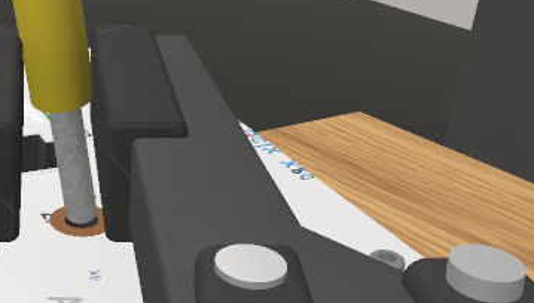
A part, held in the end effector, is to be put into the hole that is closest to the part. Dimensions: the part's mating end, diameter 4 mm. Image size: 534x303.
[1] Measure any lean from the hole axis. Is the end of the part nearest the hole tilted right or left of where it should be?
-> right

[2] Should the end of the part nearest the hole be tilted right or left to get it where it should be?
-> left

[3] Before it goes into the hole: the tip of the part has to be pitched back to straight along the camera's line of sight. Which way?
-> Toward the lens

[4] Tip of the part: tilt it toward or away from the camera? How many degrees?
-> Toward, 8.4°
